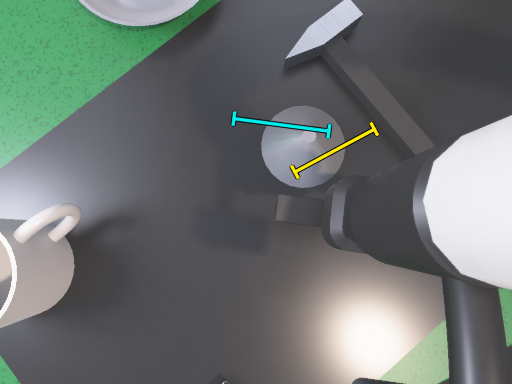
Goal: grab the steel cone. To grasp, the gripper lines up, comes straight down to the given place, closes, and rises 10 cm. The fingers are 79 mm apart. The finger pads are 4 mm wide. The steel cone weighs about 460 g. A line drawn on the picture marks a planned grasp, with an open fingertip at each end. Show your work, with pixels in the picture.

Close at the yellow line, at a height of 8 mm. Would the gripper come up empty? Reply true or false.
Open fingertips: (294, 171) and (374, 129)
Way in: a finger hits the steel cone at (294, 168).
Answer: true
